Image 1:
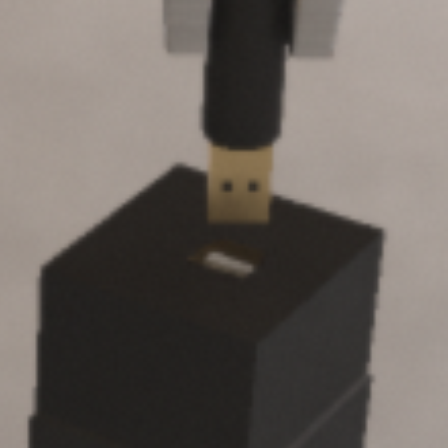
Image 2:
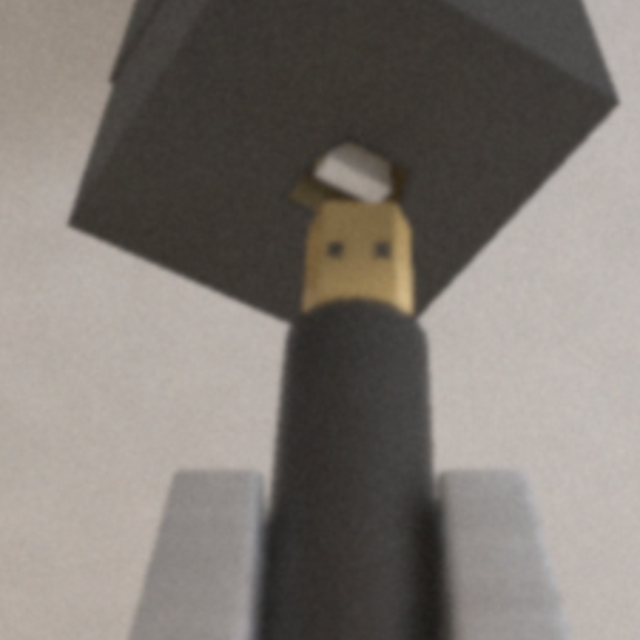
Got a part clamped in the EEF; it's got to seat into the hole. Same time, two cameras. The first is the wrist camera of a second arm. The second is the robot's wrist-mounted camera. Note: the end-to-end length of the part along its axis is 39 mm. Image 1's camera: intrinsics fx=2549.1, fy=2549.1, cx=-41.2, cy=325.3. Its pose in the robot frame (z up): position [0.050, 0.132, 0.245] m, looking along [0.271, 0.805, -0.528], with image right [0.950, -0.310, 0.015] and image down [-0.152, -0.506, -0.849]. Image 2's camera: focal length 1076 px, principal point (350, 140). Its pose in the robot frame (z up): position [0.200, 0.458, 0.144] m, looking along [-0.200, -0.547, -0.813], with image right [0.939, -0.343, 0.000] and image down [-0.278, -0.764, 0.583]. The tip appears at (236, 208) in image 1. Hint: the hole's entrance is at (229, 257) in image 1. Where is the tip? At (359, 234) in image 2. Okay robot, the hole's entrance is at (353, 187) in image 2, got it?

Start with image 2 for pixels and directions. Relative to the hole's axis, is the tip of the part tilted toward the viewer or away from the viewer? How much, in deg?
toward, 2°
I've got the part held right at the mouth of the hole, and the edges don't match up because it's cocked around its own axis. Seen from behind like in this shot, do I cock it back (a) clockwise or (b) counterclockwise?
a
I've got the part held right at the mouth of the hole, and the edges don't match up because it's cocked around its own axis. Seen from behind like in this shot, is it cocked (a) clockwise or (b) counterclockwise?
b
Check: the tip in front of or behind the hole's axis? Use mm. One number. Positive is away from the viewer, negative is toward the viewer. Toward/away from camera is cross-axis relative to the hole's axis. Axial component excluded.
-0.8
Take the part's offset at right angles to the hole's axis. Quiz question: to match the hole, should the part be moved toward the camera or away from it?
Away from it
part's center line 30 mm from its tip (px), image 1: (248, 8)
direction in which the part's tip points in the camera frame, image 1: [0.01, 0.83, 0.56]
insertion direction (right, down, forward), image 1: [-0.02, 0.85, 0.53]
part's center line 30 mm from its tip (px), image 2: (350, 579)
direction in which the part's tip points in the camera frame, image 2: [0.02, -0.61, 0.79]
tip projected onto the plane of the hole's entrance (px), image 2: (359, 180)
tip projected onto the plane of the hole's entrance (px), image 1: (232, 254)
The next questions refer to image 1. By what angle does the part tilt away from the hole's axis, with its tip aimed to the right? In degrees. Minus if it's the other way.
1
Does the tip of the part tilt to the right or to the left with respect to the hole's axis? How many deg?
right, 1°
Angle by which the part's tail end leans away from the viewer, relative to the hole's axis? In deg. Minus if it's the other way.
-2
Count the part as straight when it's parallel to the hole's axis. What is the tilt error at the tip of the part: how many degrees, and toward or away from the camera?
2° away from the camera
